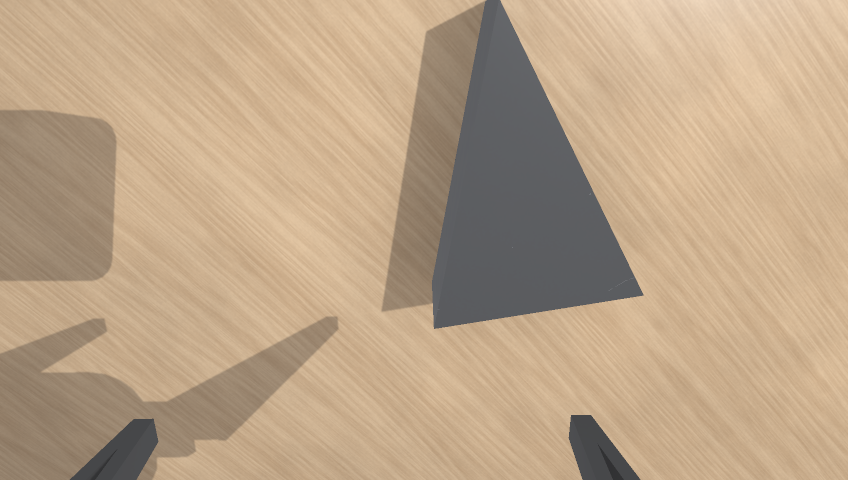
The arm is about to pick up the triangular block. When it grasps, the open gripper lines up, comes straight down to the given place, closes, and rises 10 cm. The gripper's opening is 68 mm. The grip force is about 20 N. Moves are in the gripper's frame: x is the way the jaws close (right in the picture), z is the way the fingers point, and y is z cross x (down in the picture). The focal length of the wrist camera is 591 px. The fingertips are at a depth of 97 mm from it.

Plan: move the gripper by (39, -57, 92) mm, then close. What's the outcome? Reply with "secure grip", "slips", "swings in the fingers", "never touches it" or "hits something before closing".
secure grip
